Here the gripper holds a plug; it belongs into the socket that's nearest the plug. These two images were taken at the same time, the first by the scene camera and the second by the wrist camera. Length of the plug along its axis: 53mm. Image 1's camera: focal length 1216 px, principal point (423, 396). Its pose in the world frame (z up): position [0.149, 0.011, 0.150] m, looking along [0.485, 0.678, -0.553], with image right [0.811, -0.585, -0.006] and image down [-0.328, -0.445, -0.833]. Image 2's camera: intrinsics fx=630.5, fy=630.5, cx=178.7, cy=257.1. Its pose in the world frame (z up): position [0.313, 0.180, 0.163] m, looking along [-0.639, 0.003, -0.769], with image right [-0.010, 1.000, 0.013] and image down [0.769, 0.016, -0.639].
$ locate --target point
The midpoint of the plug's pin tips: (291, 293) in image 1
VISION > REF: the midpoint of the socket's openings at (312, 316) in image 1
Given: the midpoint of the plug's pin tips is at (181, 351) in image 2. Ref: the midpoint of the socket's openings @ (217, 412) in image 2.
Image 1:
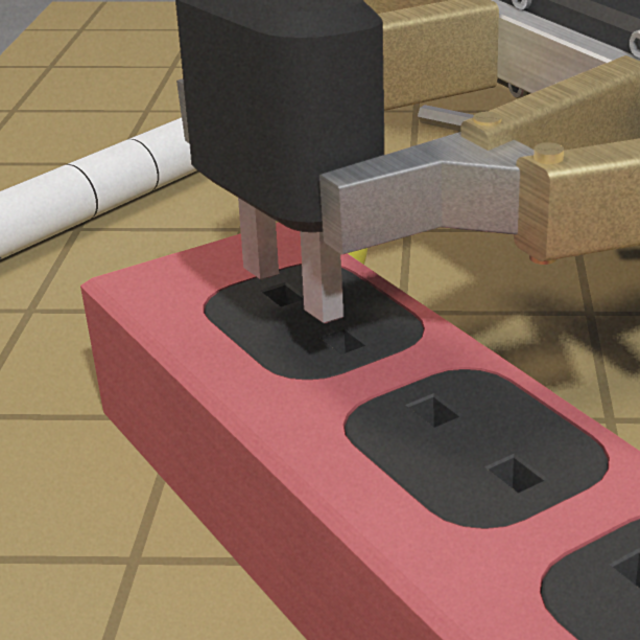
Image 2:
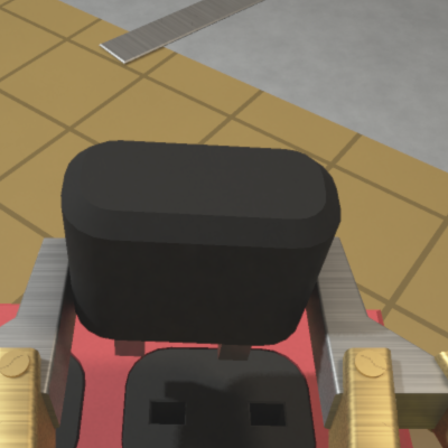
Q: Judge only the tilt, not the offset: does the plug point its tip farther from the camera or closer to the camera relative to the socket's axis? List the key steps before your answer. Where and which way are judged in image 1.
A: Tip at (291, 293)
50 mm back along its center line: (274, 7)
If it were straight, that would be at (270, 13)
The difference has a component of 5.7 px farther from the camera
At about 1.81 px/mm, that's 5.7 / 1.81 = 3.1 mm
Its rear end leans asin(3.1 / 50) = 4° that way, so its tip points closer to the camera
Answer: closer
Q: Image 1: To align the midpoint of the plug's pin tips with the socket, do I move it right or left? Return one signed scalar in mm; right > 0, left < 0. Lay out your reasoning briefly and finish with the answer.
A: Tip at (291, 293), socket at (312, 316)
Gap along the axis ≈ 11.5 mm
Pushed straight in, it lands at (295, 348)
Its miss has a component of 18.7 px left
Scale that way ≈ 5.31 px/mm
Offset = 18.7 / 5.31 = 3.5 mm
Answer: 3.5
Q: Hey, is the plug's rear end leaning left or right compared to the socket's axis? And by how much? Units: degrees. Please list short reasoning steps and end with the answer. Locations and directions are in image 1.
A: Tip at (291, 293)
50 mm back along its center line: (274, 7)
If it were straight, that would be at (270, 13)
The difference has a component of 4.7 px right
At about 6.36 px/mm, that's 4.7 / 6.36 = 0.7 mm
Its rear end leans asin(0.7 / 50) = 1° that way, so its tip points left
Answer: 1° right
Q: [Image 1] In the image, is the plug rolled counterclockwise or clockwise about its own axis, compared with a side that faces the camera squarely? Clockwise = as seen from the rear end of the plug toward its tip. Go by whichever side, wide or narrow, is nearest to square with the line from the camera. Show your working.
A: Across its tip, its midline runs from (281, 296) to (301, 290)
Square to the camera, that would run from (280, 294) to (302, 293)
So it's rolled about 29° counterclockwise
Answer: counterclockwise
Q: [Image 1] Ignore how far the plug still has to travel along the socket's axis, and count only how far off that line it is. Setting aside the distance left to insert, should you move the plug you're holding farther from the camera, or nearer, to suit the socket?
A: Farther
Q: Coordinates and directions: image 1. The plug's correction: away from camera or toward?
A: Away from the camera.
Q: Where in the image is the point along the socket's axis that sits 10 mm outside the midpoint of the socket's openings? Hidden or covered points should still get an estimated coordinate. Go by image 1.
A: (309, 270)
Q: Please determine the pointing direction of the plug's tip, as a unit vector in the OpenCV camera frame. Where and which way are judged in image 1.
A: [0.00, 0.87, 0.50]
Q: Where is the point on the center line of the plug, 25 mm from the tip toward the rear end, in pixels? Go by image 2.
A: (189, 285)
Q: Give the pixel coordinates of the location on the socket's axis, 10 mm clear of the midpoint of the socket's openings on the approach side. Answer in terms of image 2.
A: (220, 391)
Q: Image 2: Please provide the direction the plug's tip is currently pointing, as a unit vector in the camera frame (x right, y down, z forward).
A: [-0.06, 0.60, 0.80]
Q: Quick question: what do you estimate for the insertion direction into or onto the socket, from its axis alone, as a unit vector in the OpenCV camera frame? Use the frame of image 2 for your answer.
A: [-0.01, 0.64, 0.77]
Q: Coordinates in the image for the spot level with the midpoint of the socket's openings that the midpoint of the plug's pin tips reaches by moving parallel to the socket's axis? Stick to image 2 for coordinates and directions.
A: (180, 377)
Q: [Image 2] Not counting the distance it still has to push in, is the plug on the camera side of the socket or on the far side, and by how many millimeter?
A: On the far side, 8.0 mm.
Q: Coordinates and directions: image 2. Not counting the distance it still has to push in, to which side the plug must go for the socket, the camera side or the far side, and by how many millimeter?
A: To the camera side, 8.0 mm.
